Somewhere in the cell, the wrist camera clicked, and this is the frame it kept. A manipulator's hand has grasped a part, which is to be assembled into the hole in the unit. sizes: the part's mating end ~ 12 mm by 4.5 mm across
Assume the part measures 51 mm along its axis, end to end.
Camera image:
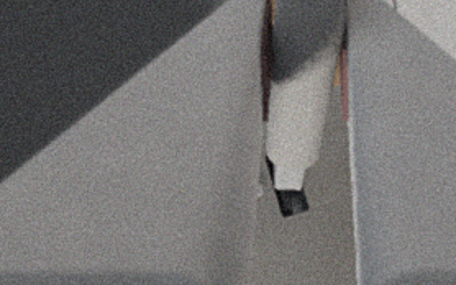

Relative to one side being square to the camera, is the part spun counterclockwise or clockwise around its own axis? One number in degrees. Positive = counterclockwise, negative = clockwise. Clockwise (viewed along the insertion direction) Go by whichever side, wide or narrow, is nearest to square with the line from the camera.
6

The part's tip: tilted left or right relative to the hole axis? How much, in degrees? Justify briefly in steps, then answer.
Tip at (288, 157)
30 mm back along its center line: (302, 51)
If it were straight, that would be at (281, 56)
The difference has a component of 21.7 px right
At about 6.96 px/mm, that's 21.7 / 6.96 = 3.1 mm
Its rear end leans asin(3.1 / 30) = 6° that way, so its tip points left
Final answer: 6° left

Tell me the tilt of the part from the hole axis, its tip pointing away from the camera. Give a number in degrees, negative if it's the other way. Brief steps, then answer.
If it were straight, the part would be seen about 28° from end-on
It's seen about 30° from end-on
Its rear end leans 30 - 28 = 2° away from the camera, so its tip points towards the camera
Final answer: -2

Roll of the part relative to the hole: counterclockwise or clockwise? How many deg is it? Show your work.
Across its tip, its midline runs from (275, 156) to (301, 158)
Matched to the hole, that would run from (275, 160) to (301, 154)
So it's rolled about 17° clockwise
Final answer: 17° clockwise
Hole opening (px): (286, 182)
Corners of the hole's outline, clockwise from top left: (264, 155), (290, 148), (310, 210), (282, 218)
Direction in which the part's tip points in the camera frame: [-0.07, 0.69, 0.72]
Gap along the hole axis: 10.3 mm
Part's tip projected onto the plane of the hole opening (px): (290, 185)
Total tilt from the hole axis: 6°
